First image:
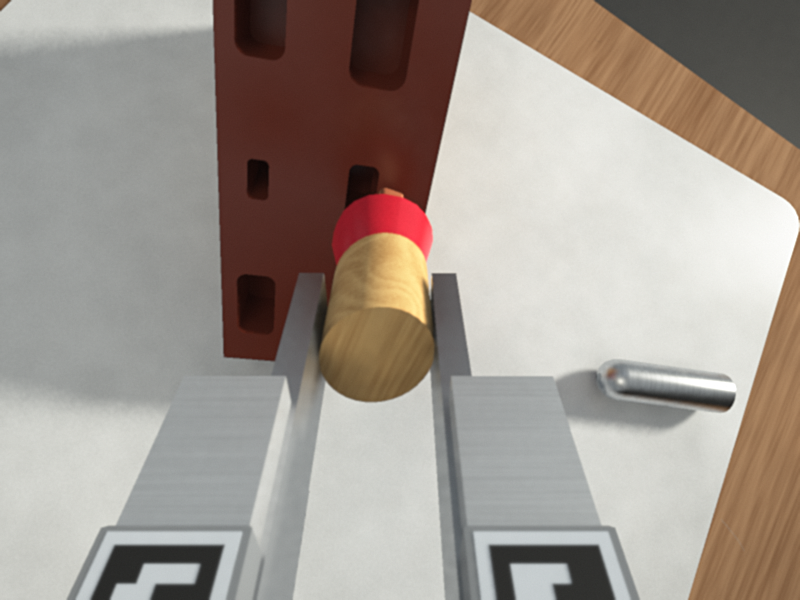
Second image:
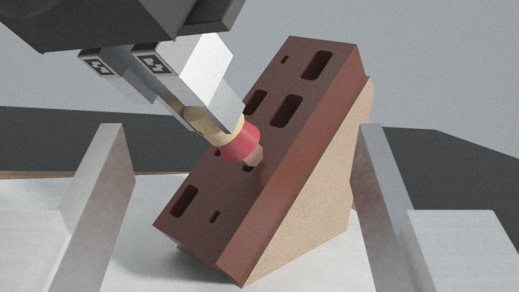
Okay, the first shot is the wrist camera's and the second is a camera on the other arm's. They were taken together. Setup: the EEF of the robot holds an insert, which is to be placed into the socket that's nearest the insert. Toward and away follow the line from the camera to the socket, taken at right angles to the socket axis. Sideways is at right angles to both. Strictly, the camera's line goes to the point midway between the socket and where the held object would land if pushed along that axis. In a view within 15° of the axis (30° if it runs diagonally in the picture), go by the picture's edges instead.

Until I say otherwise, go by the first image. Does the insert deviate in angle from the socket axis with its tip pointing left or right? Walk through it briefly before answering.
Tip at (384, 201)
50 mm back along its center line: (379, 304)
If it were straight, that would be at (394, 292)
The difference has a component of 16.4 px left
At about 4.47 px/mm, that's 16.4 / 4.47 = 3.7 mm
Its rear end leans asin(3.7 / 50) = 4° that way, so its tip points right
Answer: right
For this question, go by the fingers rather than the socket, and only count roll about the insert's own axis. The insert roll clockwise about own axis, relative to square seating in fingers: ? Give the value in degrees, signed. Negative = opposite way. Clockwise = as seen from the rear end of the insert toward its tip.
+21
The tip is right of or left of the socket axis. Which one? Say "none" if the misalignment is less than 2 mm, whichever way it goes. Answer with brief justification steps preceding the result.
Tip at (384, 201), socket at (361, 193)
Gap along the axis ≈ 3.4 mm
Pushed straight in, it lands at (384, 197)
Its miss has a component of 22.4 px right
Scale that way ≈ 3.24 px/mm
Offset = 22.4 / 3.24 = 6.9 mm
Answer: right
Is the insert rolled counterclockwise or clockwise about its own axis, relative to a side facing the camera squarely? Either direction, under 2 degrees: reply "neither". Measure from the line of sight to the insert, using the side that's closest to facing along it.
clockwise
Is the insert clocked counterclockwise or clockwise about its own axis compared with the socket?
clockwise
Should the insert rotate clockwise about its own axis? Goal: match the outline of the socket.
no
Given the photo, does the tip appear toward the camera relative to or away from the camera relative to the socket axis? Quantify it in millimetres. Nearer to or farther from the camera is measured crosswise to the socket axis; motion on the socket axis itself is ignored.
away, 1.5 mm
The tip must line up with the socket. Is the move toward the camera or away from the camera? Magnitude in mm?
toward, 1.5 mm
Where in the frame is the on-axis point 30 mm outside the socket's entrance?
(362, 239)
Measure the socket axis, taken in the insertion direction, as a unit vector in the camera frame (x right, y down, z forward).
[-0.07, -0.57, 0.82]
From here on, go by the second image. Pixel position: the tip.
(257, 161)
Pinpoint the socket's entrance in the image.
(252, 161)
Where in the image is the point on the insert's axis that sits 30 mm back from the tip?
(235, 137)
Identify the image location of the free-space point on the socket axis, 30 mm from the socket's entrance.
(233, 135)
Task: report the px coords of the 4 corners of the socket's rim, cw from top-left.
(254, 149), (264, 152), (250, 173), (240, 169)
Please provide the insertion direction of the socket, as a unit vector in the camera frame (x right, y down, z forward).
[0.38, 0.57, 0.73]
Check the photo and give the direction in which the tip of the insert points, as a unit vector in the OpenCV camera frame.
[0.47, 0.52, 0.72]
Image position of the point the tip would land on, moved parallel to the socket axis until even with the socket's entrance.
(259, 163)
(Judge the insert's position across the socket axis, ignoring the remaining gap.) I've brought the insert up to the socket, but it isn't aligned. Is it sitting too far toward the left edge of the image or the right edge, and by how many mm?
The right edge, 3.1 mm
